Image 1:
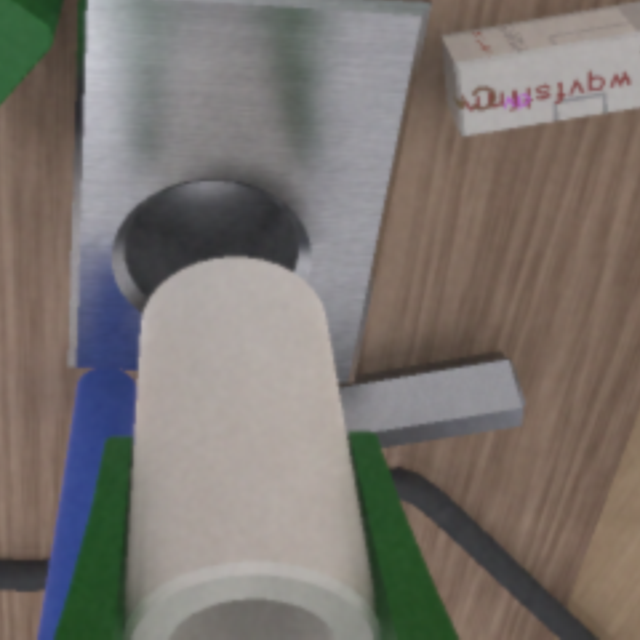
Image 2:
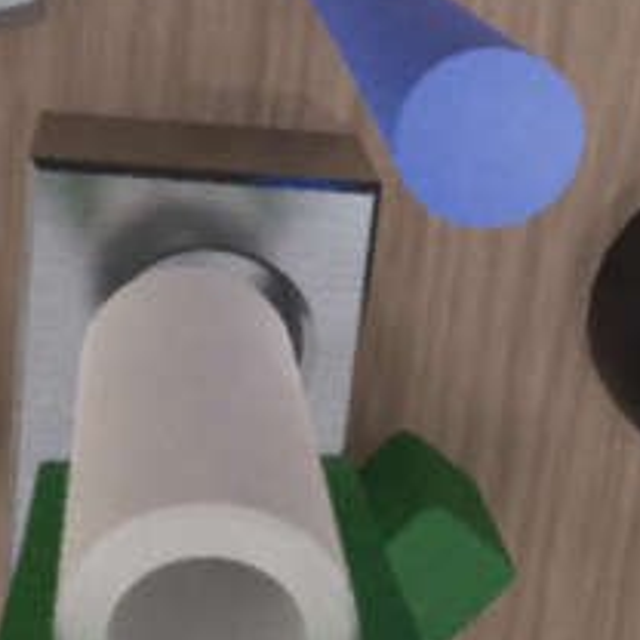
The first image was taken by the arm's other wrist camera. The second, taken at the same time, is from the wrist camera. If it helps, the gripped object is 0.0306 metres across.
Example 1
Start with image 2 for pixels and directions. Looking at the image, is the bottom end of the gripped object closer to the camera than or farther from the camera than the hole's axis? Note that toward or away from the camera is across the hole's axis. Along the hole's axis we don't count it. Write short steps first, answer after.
Image 2: tip at [187, 365], hole at [206, 349]
Image 1: tip at [233, 329], hole at [211, 260]
Let g be the gap along the axis, d the offset away from image 2's camera, and s the offset to the right in image 2
s ≈ -3.1 mm
In image 2 it looks 1.9 mm out along the axis: 0.5 g + 0.86 d + 0.01 s = 1.9
In image 1 it looks 11.1 mm out along the axis: 0.66 g - 0.75 d + 0.04 s = 11.1
Solving: g = 11.8 mm, d = -4.6 mm
So: closer
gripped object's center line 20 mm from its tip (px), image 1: [239, 431]
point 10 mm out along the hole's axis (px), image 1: [212, 301]
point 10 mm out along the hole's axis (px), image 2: [210, 385]
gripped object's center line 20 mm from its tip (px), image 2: [193, 451]
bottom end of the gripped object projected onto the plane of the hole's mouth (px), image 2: [184, 323]
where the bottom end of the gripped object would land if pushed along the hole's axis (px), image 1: [230, 279]

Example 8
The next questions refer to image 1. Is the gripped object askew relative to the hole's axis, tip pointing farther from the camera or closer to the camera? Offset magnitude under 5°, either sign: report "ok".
ok
